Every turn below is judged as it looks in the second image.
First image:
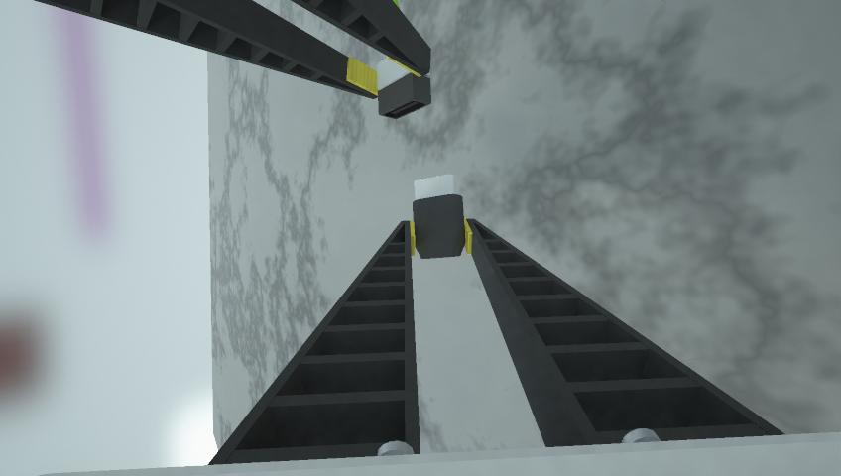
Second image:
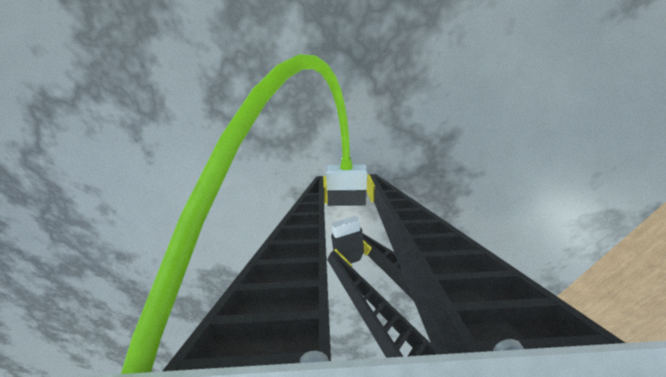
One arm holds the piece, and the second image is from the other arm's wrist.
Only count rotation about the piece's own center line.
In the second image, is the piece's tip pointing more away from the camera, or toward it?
Toward
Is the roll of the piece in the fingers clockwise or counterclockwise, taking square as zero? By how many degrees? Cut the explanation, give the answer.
29° clockwise
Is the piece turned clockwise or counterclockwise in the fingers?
Clockwise
